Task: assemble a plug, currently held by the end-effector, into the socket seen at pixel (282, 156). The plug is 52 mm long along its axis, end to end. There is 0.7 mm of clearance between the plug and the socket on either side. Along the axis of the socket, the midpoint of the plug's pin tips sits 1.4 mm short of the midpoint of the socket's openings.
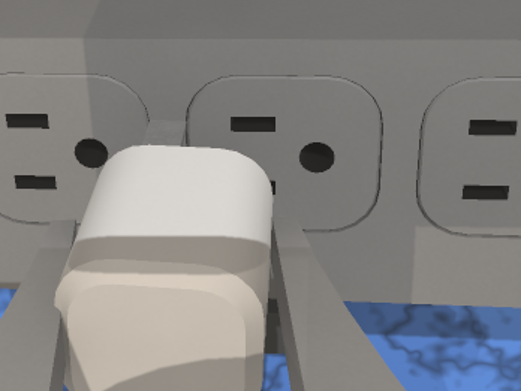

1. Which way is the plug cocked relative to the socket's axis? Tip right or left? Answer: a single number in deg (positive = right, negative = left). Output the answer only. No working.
0

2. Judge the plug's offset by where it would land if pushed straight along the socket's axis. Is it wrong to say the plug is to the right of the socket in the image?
Yes

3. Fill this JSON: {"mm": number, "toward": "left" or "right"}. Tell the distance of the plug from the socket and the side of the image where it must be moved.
{"mm": 14.6, "toward": "right"}

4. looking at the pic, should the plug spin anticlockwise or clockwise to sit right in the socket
anticlockwise

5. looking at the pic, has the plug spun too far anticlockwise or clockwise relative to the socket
clockwise

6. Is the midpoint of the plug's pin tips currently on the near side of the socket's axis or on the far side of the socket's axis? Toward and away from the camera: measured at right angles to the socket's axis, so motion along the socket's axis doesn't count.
Far side

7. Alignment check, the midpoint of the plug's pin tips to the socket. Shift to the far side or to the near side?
Near side
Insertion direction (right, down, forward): [0.12, -0.46, 0.88]
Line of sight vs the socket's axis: 30°
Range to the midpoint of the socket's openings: 17.2 cm
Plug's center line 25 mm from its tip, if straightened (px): [181, 238]
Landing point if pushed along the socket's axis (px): [199, 152]
